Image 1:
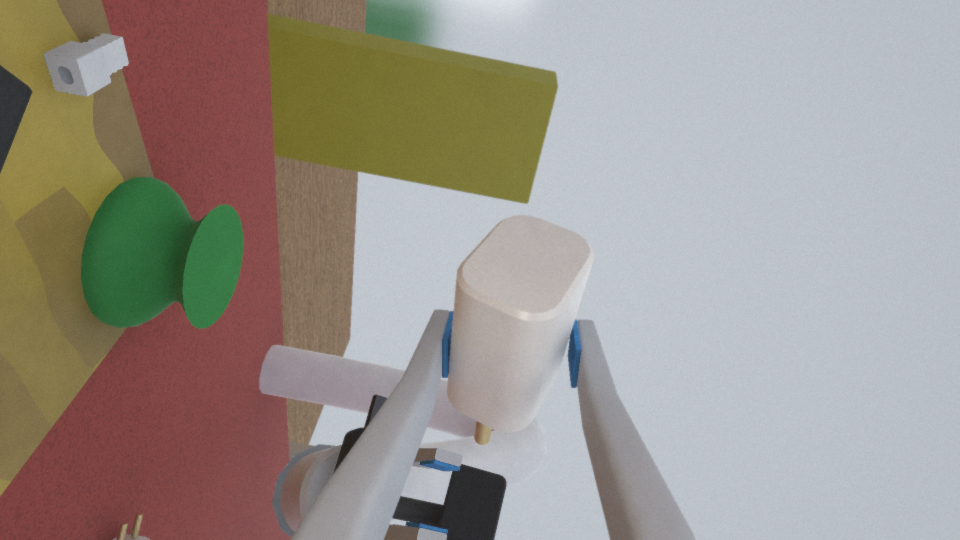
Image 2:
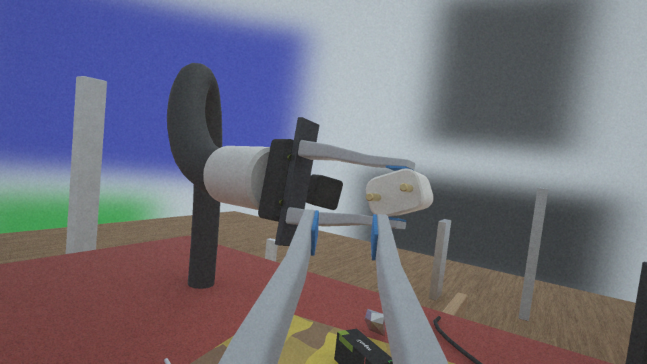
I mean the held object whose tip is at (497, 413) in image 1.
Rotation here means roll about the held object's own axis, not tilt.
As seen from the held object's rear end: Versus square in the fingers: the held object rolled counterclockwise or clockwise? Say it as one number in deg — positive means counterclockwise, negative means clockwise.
-24
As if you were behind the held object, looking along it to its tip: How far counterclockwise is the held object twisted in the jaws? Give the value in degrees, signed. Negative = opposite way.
-24
